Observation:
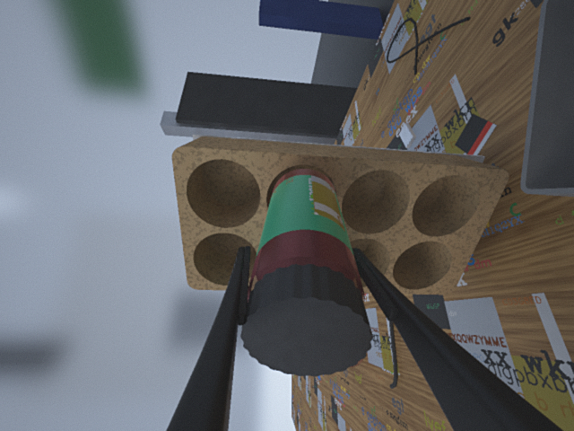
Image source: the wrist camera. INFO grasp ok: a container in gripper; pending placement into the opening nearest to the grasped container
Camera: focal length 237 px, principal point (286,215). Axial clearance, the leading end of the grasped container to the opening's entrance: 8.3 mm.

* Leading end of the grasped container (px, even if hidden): (303,197)
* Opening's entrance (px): (301,199)
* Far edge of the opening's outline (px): (311,229)
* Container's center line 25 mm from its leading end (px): (303,218)
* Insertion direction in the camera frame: [-0.06, -0.43, 0.90]
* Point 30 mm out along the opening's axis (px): (308,219)
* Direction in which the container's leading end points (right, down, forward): [0.06, -0.50, 0.86]
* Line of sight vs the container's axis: 25.9°
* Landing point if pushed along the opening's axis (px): (302,193)
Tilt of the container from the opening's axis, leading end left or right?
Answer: Right
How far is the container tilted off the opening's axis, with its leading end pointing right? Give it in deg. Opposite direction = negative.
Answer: +7.9
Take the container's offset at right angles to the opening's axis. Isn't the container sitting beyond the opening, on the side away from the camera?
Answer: No
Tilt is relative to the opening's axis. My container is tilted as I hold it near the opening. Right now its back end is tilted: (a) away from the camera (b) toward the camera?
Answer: a
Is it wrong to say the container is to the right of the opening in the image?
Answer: No
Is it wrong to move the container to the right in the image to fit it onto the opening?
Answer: Yes
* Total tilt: 8.4°
